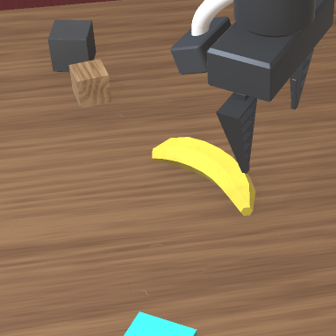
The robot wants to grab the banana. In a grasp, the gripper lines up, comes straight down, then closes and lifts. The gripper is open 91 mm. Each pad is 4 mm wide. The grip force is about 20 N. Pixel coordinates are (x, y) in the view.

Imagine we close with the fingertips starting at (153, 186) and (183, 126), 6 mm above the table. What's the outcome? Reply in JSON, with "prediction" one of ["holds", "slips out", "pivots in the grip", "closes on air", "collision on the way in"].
{"prediction": "holds"}
